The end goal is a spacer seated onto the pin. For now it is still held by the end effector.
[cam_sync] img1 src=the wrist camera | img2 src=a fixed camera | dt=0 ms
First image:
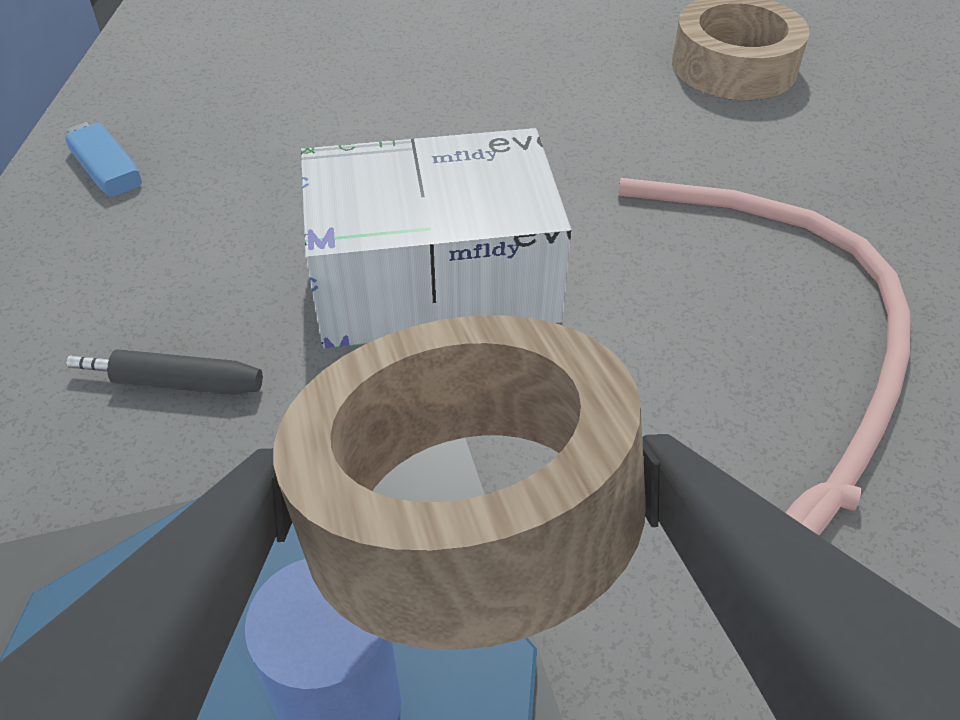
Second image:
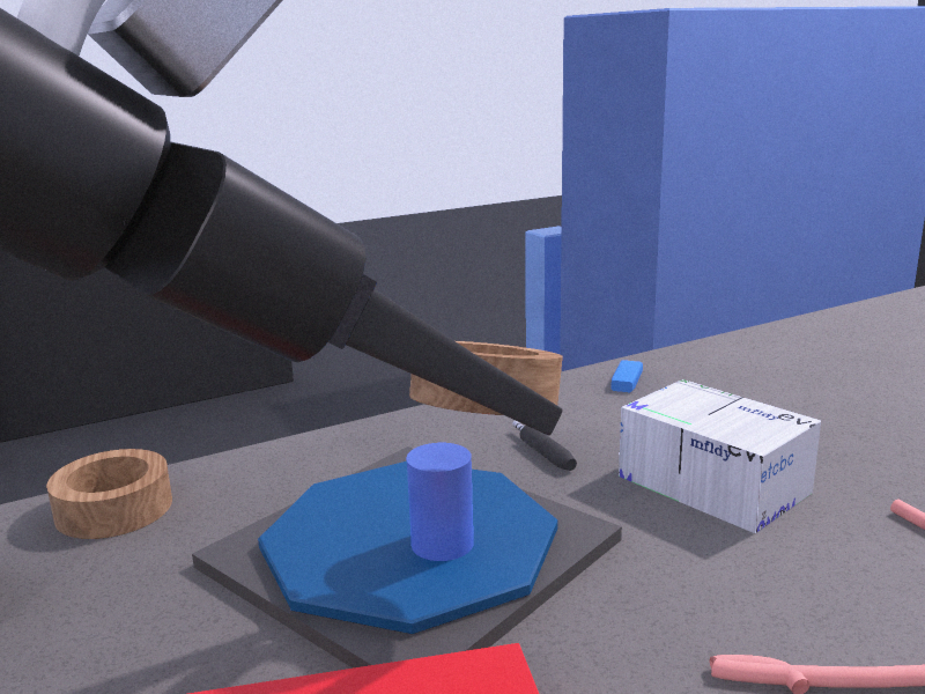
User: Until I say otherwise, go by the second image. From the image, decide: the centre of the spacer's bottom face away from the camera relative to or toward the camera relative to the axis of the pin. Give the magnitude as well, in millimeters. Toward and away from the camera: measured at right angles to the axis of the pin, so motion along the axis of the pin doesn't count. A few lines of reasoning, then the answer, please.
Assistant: The second image: leading end at (483,402), pin at (438,456)
The first image: leading end at (473,510), pin at (316,619)
Let g be the gap along the axis, d the offset away from the second image's camera, and s the offset to the right in the second image
s ≈ 16.6 mm
In the second image it looks 17.8 mm out along the axis: 0.9 g + 0.44 d - 0.01 s = 17.8
In the first image it looks 26.3 mm across the axis (right is positive): -0.6 d + 0.8 s = 26.3
Solving: g = 30.6 mm, d = -21.7 mm
=> Toward, 21.7 mm
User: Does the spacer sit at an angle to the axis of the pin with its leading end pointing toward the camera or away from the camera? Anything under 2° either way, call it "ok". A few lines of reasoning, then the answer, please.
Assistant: If it were straight, the spacer would be seen about 67° from end-on
It's seen about 82° from end-on
Its rear end leans 82 - 67 = 15° away from the camera, so its leading end points toward the camera
=> Toward
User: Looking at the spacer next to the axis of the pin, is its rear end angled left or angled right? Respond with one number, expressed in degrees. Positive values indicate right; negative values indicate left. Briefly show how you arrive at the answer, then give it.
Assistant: Leading end at (483,402)
10 mm back along its center line: (485,373)
If it were straight, that would be at (482,375)
The difference has a component of 3.6 px right
At about 2.93 px/mm, that's 3.6 / 2.93 = 1.2 mm
Its rear end leans asin(1.2 / 10) = 7° that way, so its leading end points left
=> +7
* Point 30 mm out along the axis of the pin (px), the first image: (290,527)
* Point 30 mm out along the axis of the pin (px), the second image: (435,383)
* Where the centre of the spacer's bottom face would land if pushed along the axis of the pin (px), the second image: (484,482)
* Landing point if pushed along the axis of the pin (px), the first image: (473,606)
